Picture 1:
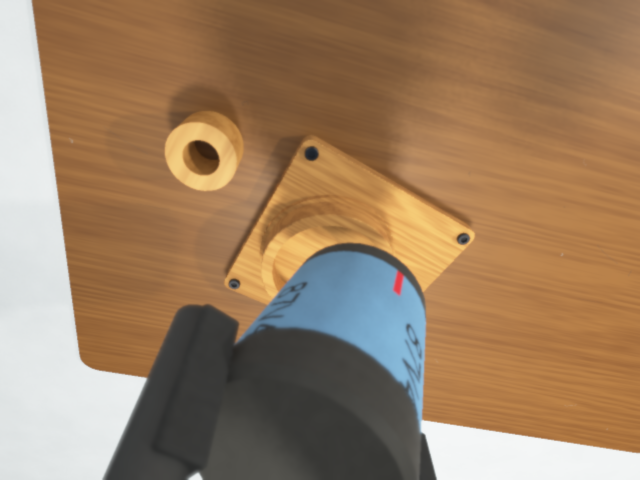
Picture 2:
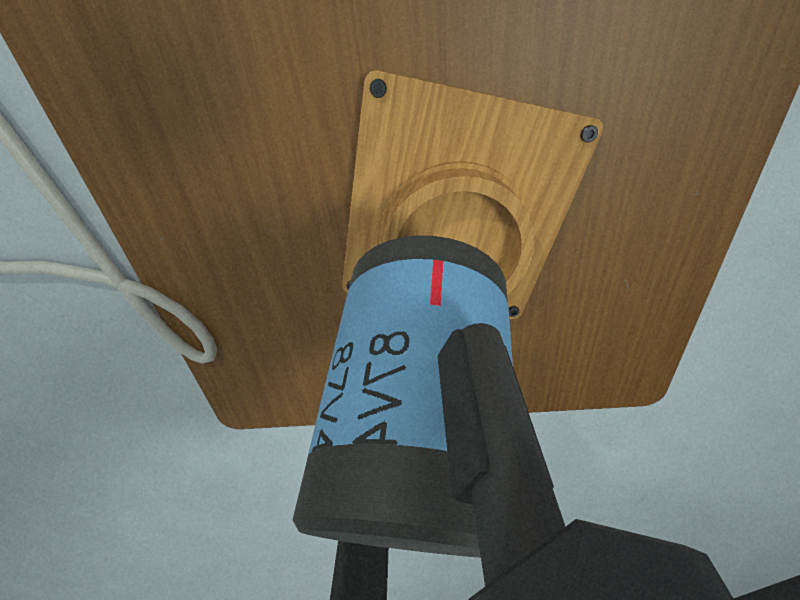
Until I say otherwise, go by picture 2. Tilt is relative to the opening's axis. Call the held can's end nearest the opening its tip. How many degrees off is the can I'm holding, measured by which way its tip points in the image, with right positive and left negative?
10°

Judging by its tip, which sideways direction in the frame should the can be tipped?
Left

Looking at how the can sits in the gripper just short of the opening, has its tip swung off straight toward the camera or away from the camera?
Its tip has swung 19° toward the camera.

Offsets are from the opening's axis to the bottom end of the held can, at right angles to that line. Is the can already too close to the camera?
Yes

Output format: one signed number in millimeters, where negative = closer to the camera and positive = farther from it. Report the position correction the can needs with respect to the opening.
7.8

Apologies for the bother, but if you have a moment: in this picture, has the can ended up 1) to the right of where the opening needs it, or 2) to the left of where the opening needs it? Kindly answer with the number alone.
2

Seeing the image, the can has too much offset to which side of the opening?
The left

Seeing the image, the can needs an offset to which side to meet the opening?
The right
